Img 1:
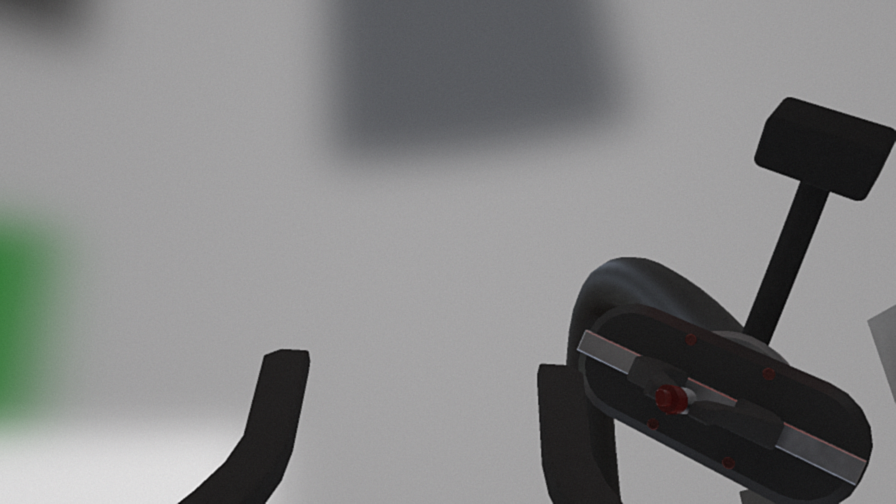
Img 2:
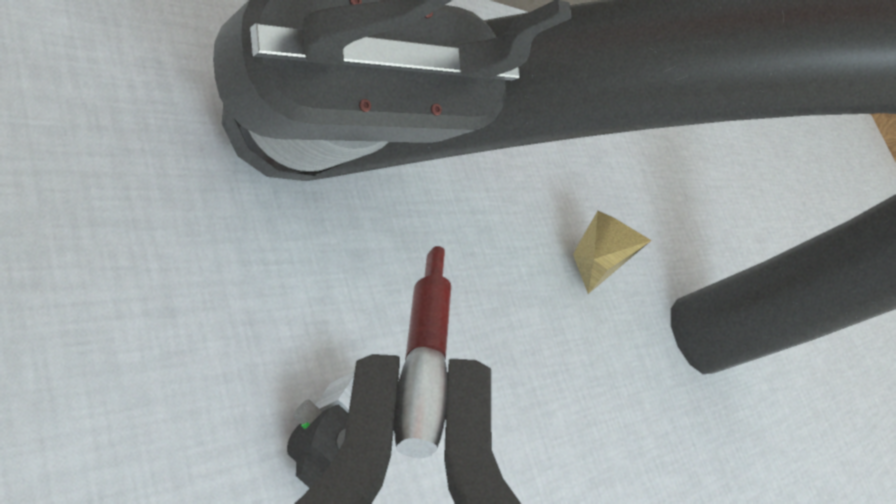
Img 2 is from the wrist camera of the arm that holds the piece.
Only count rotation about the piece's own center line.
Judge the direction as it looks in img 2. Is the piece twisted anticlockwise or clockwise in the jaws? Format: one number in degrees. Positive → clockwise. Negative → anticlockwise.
26

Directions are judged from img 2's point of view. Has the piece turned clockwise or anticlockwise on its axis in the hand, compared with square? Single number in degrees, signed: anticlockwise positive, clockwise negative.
-26

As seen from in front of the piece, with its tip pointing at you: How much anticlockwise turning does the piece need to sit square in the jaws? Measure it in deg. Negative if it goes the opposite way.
-26

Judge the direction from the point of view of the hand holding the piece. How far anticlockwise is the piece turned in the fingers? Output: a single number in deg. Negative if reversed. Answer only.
-26
